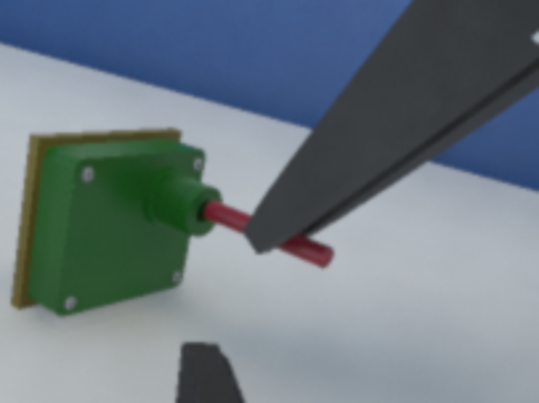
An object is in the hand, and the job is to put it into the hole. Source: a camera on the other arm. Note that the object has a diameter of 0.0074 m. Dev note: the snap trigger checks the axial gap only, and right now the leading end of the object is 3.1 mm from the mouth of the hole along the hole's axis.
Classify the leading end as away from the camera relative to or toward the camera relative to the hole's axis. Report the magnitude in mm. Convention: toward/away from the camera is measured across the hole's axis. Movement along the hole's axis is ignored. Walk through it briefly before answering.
Leading end at (211, 209), hole at (205, 212)
Gap along the axis ≈ 3.1 mm
Pushed straight in, it lands at (204, 207)
Its miss has a component of 2.9 px toward the camera
Scale that way ≈ 1.62 px/mm
Offset = 2.9 / 1.62 = 1.8 mm
Final answer: 1.8 mm toward
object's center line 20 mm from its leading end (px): (255, 228)
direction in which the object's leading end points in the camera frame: [-0.67, -0.34, 0.66]
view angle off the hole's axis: 55°
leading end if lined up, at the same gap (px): (211, 215)
